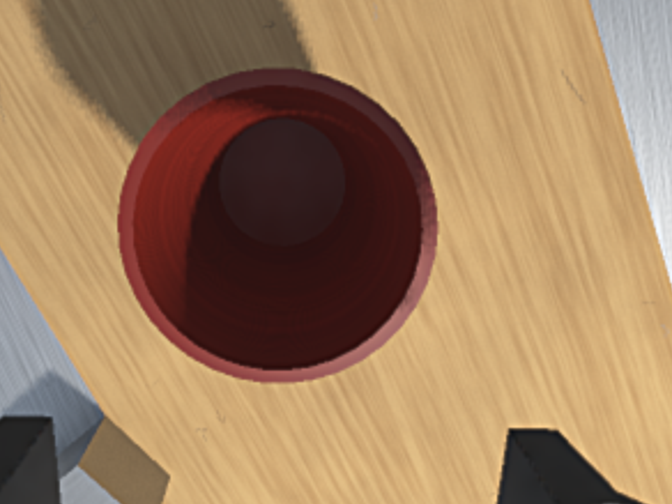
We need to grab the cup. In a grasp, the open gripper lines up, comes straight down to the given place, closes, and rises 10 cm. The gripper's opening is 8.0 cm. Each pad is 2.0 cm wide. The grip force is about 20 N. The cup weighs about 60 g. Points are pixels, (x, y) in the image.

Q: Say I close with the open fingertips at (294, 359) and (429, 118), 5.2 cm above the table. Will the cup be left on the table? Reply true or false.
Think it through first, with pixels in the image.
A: Way in: clear.
The fingers overlap it by 3.8 cm from their tips.
Width at the pads: 6.7 cm
Once gripped, the pads press on it about 20° from head-on.
Weight: about 60 g
Center of mass: (280, 203), 2.6 cm horizontally from the middle of where it's gripped
The pads can hold that.
Answer: false
